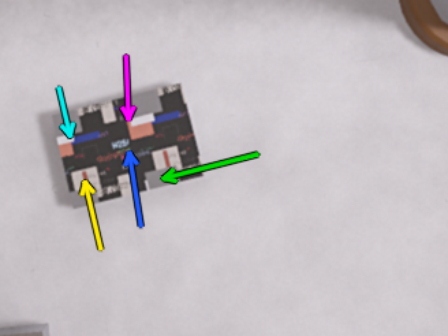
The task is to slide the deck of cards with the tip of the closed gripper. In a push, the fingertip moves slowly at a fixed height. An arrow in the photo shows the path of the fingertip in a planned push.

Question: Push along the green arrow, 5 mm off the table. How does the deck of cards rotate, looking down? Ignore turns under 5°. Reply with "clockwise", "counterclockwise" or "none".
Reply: clockwise

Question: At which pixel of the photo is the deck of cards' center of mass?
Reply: [128, 145]

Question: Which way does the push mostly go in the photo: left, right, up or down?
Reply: left
